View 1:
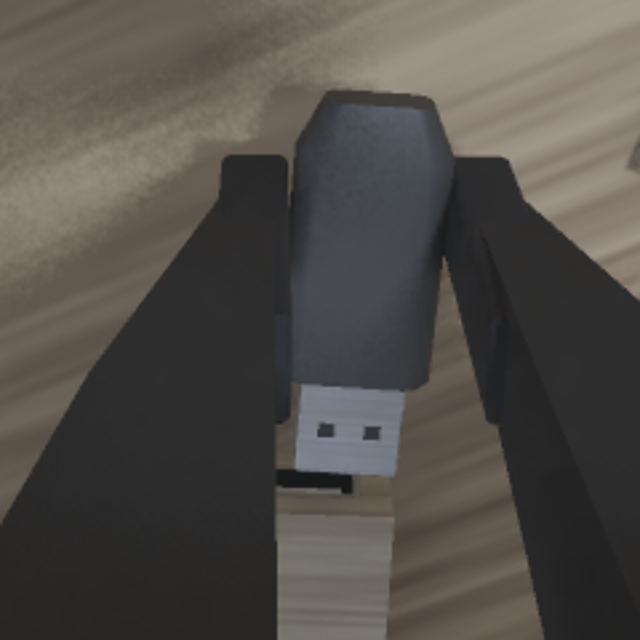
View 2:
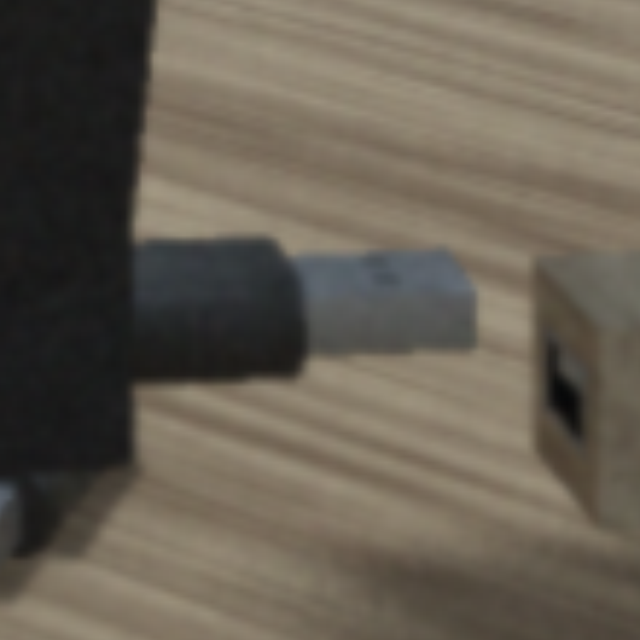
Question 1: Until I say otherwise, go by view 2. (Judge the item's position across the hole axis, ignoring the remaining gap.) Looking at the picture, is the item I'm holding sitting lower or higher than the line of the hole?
higher
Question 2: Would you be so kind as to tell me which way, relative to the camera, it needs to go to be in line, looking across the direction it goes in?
Toward the camera
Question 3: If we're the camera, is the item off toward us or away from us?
away from us
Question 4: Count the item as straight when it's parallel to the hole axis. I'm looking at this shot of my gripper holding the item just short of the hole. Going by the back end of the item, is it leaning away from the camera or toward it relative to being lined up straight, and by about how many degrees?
Away from the camera, 2°
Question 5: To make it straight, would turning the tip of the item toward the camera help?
No
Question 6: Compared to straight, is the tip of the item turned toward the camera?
Yes
